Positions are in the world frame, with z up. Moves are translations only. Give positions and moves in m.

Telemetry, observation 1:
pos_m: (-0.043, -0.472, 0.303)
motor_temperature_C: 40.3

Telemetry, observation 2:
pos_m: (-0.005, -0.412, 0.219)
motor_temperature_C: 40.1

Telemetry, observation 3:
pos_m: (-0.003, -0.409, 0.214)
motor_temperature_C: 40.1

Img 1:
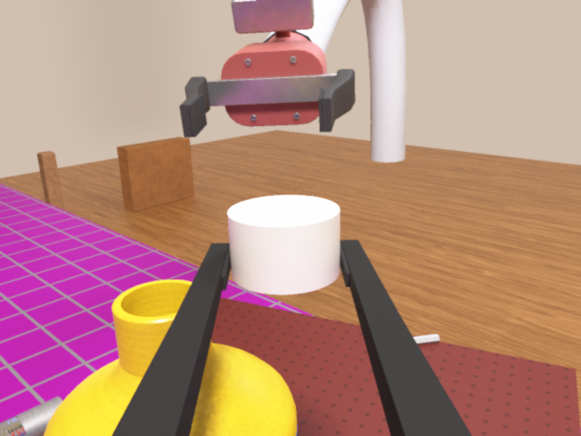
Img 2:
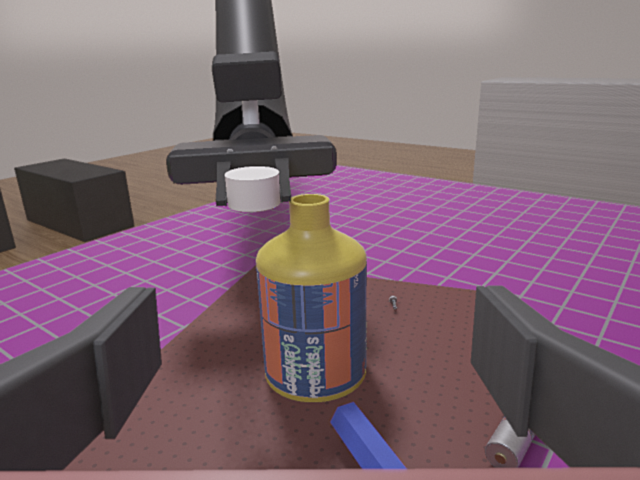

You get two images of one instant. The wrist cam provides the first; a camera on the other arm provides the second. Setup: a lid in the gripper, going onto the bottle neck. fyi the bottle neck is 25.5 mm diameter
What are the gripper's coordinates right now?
(-0.003, -0.409, 0.214)

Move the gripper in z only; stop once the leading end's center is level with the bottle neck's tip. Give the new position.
(-0.003, -0.409, 0.212)
